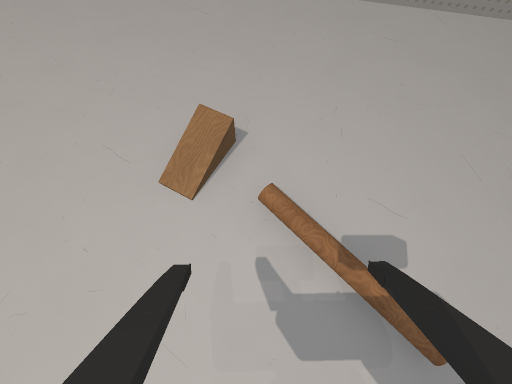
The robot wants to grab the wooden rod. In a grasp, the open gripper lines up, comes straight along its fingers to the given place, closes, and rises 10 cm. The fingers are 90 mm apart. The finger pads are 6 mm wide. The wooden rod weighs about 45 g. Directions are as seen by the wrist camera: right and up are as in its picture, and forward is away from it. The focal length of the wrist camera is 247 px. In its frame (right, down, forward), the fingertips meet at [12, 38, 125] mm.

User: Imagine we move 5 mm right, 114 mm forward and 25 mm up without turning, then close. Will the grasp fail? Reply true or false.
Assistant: true

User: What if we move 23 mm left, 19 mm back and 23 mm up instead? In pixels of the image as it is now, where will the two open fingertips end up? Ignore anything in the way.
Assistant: [126, 228] and [335, 225]

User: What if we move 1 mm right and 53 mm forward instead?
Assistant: [211, 245] and [335, 243]

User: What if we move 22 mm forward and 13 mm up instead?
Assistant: [200, 235] and [351, 233]

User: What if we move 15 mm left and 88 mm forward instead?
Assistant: [200, 236] and [304, 235]
